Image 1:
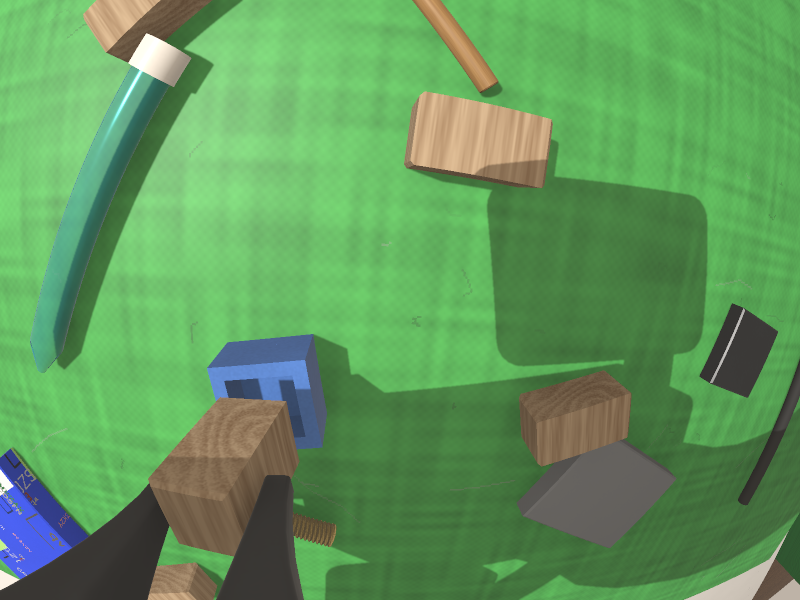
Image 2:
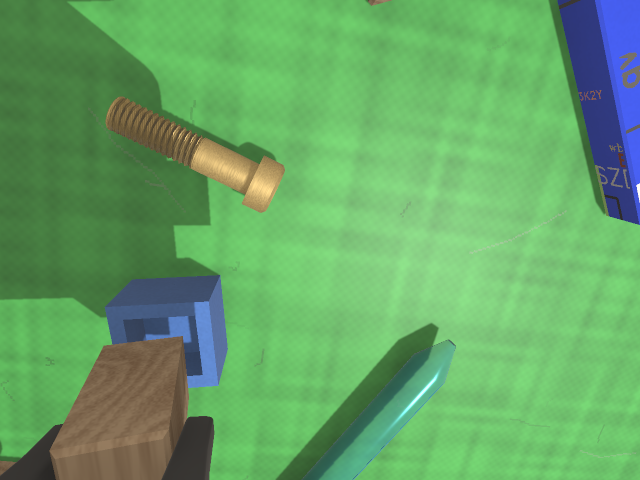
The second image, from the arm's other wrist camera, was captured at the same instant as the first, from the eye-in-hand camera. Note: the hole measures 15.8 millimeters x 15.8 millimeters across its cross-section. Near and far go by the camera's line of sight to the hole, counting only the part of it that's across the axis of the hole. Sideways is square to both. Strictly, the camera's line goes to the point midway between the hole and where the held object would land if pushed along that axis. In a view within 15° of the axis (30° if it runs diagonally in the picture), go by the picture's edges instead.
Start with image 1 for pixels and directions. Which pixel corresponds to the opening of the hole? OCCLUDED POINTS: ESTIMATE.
[265, 409]
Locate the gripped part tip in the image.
[260, 428]
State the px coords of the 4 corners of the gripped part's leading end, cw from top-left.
[225, 398], [284, 402], [296, 456], [240, 450]
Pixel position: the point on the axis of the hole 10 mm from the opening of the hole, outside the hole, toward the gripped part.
[255, 434]
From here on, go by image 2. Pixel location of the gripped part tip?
[149, 370]
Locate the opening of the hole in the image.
[164, 348]
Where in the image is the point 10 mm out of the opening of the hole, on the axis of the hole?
[149, 375]
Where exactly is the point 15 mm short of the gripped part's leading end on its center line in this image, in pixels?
[135, 420]
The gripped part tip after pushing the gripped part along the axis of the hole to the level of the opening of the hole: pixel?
[160, 349]
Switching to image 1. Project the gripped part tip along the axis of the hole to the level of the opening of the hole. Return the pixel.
[268, 409]
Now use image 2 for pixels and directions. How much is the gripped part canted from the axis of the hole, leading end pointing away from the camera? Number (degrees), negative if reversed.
6
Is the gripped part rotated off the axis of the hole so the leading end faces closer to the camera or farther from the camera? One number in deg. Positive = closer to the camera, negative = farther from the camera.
-6
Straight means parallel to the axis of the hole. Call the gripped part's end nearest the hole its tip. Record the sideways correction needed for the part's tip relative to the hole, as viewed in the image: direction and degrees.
Right, 8°
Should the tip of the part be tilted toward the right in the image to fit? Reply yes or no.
yes
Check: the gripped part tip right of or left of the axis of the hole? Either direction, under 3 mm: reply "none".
none
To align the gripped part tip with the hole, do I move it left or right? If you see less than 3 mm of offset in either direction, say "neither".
neither
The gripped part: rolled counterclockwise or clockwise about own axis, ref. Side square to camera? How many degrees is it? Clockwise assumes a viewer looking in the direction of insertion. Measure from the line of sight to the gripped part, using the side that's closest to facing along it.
19 degrees counterclockwise
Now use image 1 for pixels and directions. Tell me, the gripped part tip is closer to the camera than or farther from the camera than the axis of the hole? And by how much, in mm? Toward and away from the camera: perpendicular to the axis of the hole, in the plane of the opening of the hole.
0.5 mm closer
